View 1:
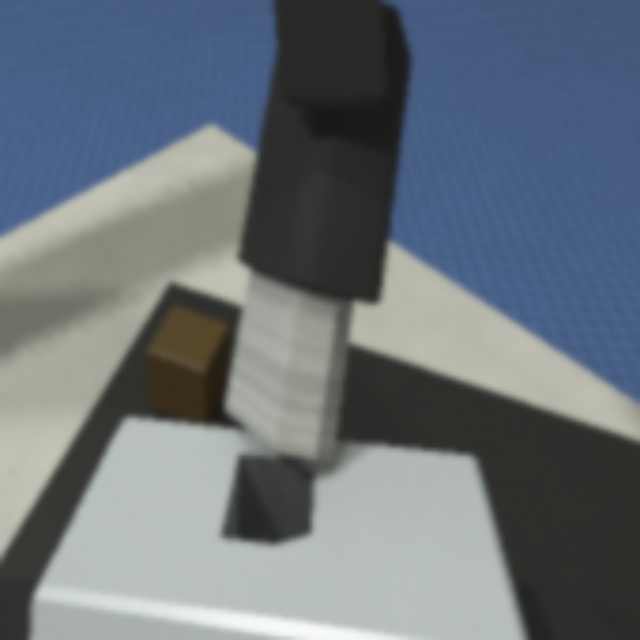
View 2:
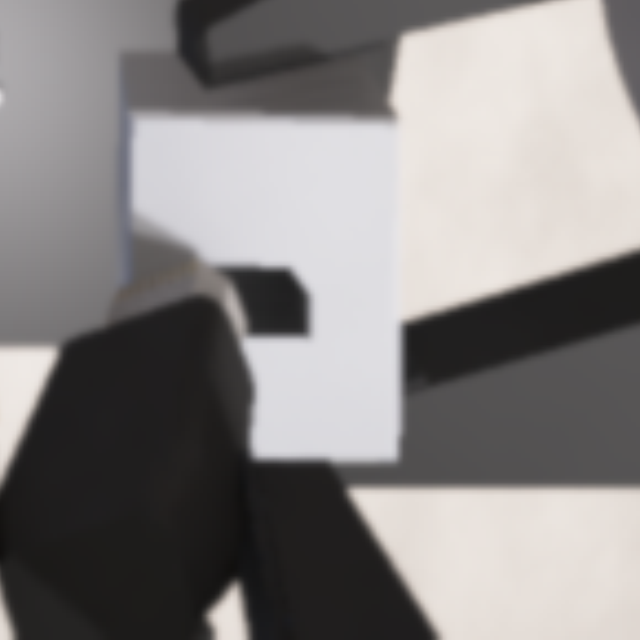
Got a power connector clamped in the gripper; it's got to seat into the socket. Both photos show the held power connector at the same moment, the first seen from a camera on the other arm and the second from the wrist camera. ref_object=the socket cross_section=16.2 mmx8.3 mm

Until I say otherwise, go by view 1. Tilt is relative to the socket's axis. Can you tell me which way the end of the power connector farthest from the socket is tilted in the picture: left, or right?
Right
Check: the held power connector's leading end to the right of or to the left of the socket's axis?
right
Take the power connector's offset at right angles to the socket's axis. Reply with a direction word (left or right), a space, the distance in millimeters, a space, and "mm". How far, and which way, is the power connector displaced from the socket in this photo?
right 1 mm
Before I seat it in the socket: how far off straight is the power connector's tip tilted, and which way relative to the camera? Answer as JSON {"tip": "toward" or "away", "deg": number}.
{"tip": "toward", "deg": 13}
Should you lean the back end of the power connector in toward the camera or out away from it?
toward
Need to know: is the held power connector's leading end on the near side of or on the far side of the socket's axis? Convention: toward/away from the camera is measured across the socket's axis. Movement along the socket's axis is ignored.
far side
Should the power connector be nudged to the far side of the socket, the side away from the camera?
No
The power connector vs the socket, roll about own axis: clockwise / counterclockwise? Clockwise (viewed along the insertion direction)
counterclockwise
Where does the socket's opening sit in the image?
x=271, y=497
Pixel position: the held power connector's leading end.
x=279, y=436
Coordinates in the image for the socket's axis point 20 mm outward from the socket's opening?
x=273, y=279
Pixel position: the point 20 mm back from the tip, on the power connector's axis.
x=311, y=238
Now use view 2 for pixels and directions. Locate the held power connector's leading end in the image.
x=171, y=307
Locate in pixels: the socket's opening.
x=242, y=301
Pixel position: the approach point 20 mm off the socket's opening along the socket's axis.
x=277, y=431
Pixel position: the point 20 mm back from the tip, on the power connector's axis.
x=147, y=399
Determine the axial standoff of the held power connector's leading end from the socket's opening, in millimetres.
2
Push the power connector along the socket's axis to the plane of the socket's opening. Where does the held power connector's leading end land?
x=170, y=297
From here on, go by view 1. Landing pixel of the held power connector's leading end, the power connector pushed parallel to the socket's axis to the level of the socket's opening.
x=279, y=455
